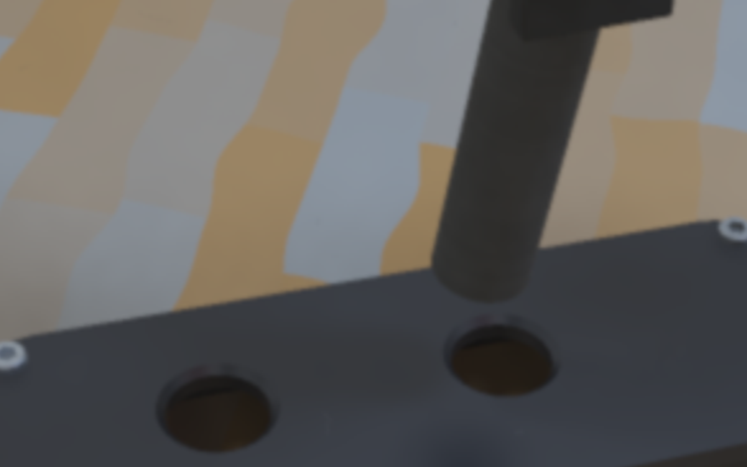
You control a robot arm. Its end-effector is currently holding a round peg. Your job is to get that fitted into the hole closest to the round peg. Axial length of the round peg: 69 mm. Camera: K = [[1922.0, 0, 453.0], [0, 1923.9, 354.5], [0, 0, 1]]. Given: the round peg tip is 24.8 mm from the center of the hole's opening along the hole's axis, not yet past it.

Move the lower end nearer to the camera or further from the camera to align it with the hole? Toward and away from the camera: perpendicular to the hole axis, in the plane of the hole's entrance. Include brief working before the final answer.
Lower end at [480, 266], hole at [502, 354]
Gap along the axis ≈ 24.8 mm
Pushed straight in, it lands at [470, 372]
Its miss has a component of 21.3 px nearer to the camera
Scale that way ≈ 4.02 px/mm
Offset = 21.3 / 4.02 = 5.3 mm
=> Further
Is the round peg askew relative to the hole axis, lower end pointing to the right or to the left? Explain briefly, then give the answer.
Lower end at [480, 266]
30 mm back along its center line: [516, 128]
If it were straight, that would be at [494, 122]
The difference has a component of 22.7 px to the right
At about 6.49 px/mm, that's 22.7 / 6.49 = 3.5 mm
Its top leans asin(3.5 / 30) = 7° that way, so its lower end points to the left
=> Left
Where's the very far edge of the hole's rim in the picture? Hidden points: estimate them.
[505, 319]
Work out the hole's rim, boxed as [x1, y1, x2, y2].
[451, 319, 553, 391]
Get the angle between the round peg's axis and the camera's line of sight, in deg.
47°
